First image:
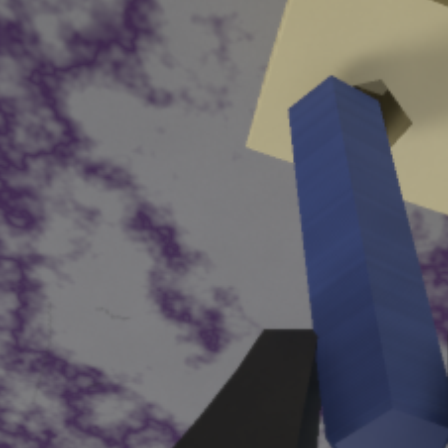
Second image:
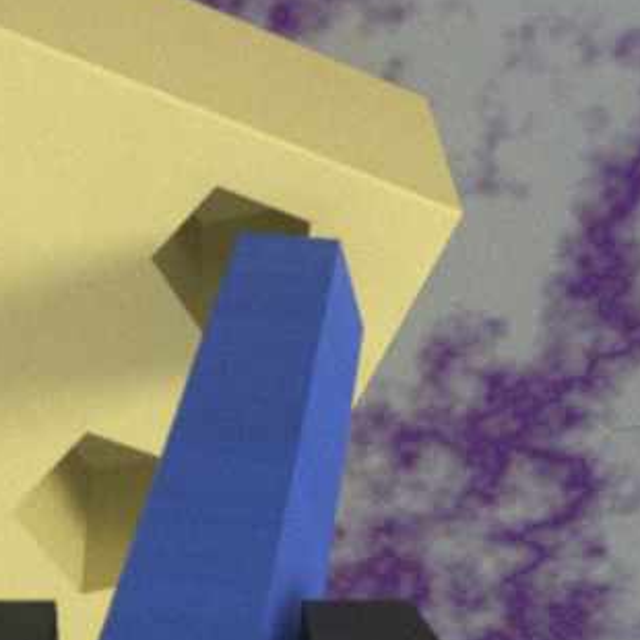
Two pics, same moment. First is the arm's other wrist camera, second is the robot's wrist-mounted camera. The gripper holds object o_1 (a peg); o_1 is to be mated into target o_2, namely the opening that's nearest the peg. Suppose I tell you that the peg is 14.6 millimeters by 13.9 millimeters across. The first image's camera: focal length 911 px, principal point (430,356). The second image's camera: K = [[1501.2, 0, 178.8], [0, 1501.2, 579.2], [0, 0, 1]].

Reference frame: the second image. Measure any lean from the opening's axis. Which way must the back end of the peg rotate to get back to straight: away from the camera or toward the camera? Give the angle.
Away from the camera, 3.4°
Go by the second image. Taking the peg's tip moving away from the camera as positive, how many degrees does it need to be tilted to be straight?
-3.4°
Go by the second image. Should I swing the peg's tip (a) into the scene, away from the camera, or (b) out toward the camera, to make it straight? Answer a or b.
b
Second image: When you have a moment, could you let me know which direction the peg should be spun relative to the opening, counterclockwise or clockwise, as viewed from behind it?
Clockwise
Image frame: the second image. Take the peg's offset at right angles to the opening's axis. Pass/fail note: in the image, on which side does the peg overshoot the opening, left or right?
Right
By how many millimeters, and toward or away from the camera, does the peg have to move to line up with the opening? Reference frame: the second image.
3 mm toward the camera.
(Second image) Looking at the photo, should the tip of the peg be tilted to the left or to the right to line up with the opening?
To the left.
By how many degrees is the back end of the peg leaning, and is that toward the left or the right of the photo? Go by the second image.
8.8°, toward the left.
